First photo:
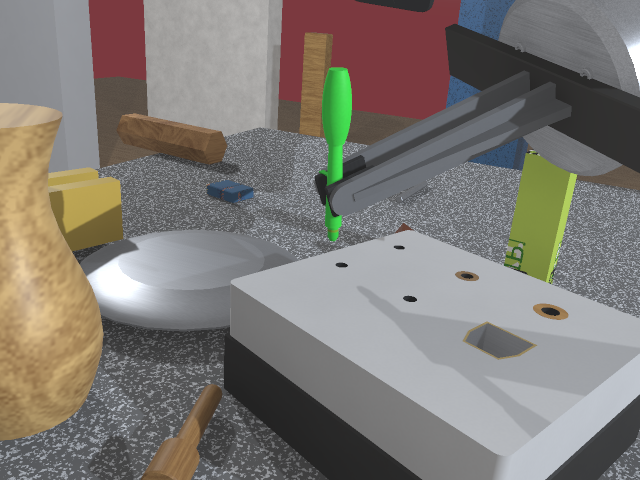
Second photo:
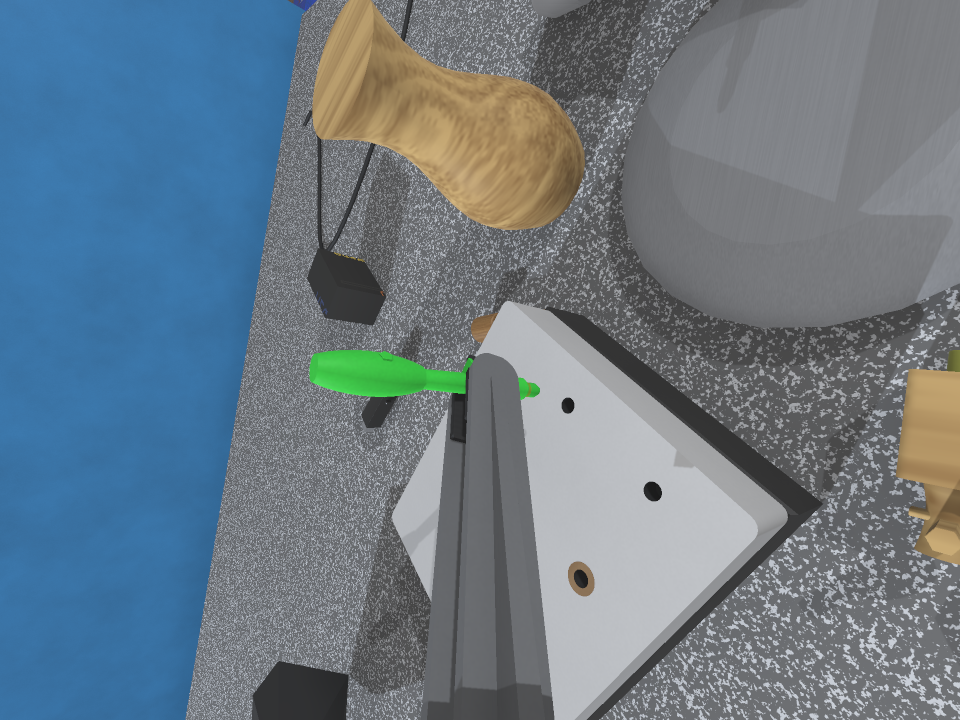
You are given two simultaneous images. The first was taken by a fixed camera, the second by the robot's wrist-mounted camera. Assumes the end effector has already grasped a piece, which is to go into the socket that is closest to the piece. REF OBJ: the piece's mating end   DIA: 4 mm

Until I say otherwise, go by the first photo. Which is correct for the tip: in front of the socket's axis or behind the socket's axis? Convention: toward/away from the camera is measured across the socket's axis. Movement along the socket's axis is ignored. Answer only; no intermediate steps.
In front
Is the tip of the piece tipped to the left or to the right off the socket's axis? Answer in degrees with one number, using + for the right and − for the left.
+2.4
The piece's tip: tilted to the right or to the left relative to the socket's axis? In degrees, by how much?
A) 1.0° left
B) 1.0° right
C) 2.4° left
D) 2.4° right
D
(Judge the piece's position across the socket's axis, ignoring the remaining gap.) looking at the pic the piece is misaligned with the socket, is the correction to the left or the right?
to the right
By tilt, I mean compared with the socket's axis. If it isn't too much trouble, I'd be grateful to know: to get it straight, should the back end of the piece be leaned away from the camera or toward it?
Away
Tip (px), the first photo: [332, 239]
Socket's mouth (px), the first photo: [341, 265]
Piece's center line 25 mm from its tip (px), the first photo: [334, 174]
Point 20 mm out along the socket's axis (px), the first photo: [346, 213]
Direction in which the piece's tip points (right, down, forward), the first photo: [-0.02, 0.89, 0.46]
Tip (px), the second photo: [537, 390]
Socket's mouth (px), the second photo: [567, 405]
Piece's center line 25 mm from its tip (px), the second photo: [461, 382]
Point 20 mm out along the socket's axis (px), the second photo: [519, 403]
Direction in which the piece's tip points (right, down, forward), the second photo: [0.81, 0.11, 0.57]
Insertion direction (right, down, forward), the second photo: [0.75, 0.09, 0.66]
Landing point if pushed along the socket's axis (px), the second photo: [561, 392]
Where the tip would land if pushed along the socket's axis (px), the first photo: [330, 266]
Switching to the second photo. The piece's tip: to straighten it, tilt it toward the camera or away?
Away, by 6.4°.
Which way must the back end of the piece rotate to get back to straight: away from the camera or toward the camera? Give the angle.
Toward the camera, 6.4°
